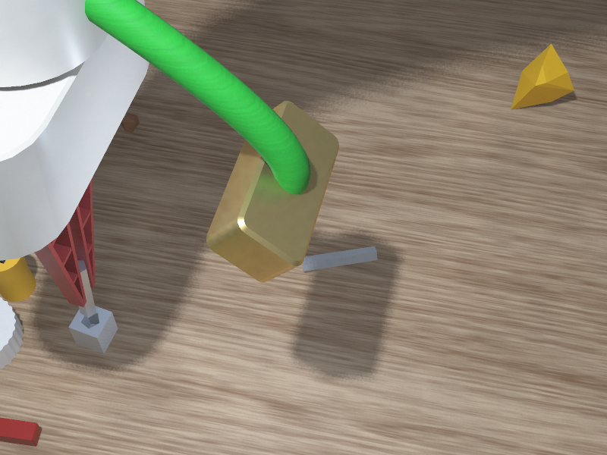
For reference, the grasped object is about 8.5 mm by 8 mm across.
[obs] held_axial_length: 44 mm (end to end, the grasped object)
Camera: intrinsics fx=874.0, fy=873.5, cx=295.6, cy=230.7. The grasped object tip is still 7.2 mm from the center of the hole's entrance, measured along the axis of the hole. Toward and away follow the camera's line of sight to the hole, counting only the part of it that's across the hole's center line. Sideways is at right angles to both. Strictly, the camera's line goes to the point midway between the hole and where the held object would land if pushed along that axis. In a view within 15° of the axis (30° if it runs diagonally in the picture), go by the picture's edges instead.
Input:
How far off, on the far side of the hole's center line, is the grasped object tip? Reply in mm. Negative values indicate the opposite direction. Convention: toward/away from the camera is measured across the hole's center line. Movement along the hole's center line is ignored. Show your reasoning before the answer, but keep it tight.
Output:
Tip at (88, 310), hole at (90, 319)
Gap along the axis ≈ 7.2 mm
Pushed straight in, it lands at (91, 316)
Its miss has a component of 2.2 px farther from the camera
Scale that way ≈ 1.63 px/mm
Offset = 2.2 / 1.63 = 1.3 mm
Final answer: 1.3
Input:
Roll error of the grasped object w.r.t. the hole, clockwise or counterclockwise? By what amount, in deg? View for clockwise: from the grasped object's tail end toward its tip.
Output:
6° counterclockwise
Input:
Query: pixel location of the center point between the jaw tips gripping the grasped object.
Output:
(82, 292)
